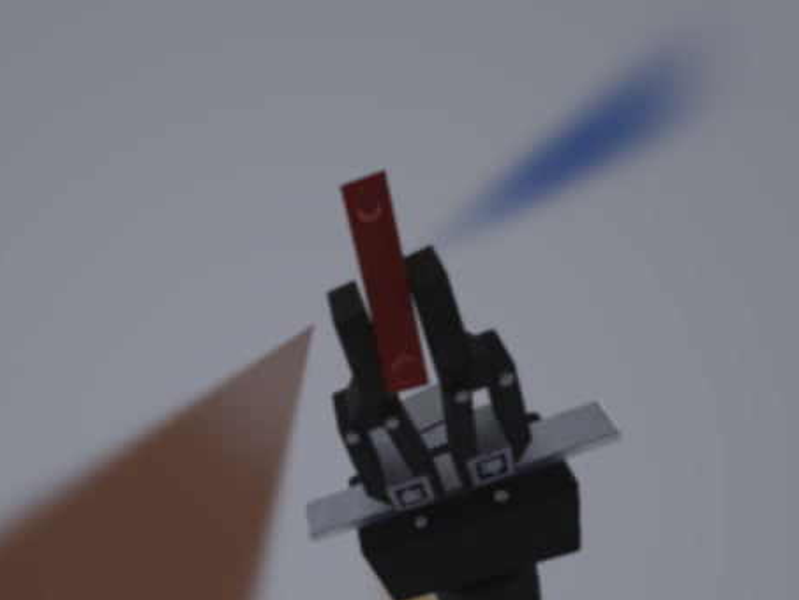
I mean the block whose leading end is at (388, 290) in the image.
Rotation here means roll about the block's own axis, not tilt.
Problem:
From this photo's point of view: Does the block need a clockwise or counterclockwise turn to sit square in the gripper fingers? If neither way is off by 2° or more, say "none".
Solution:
counterclockwise
